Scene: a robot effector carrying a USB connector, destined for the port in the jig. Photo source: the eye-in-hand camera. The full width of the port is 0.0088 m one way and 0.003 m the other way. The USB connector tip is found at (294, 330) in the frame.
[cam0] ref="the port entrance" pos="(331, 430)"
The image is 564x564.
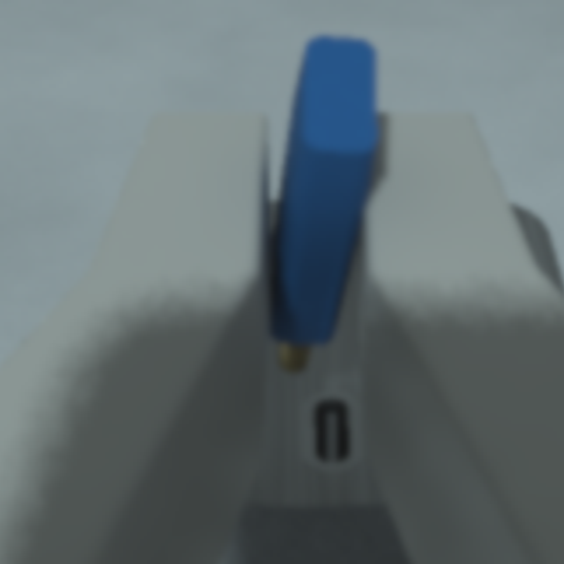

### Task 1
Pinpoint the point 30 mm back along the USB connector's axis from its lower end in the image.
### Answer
(334, 124)
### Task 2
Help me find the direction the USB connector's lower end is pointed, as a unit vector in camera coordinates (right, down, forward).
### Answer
[-0.15, 0.57, 0.81]
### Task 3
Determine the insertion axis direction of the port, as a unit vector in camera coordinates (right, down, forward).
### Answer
[-0.03, 0.89, 0.46]
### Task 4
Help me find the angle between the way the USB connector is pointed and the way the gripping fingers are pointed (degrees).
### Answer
63 deg
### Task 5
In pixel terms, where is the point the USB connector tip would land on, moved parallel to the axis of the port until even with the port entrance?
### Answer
(295, 421)
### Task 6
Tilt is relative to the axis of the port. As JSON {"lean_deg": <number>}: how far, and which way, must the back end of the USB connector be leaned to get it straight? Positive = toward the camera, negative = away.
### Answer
{"lean_deg": -28}
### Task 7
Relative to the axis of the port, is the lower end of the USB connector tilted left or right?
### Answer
Left
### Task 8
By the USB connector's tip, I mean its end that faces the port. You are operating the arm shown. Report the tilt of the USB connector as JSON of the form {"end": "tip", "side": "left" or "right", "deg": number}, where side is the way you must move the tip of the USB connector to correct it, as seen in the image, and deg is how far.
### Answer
{"end": "tip", "side": "right", "deg": 6}
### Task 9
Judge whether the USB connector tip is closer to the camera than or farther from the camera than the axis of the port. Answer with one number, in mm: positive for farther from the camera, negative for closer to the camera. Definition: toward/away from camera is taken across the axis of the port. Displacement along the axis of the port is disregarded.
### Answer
+1.3
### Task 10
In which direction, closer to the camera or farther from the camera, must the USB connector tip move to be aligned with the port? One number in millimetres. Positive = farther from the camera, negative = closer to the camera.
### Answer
-1.3
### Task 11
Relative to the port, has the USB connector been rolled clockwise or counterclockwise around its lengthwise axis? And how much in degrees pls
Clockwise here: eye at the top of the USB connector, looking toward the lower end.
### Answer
0 deg
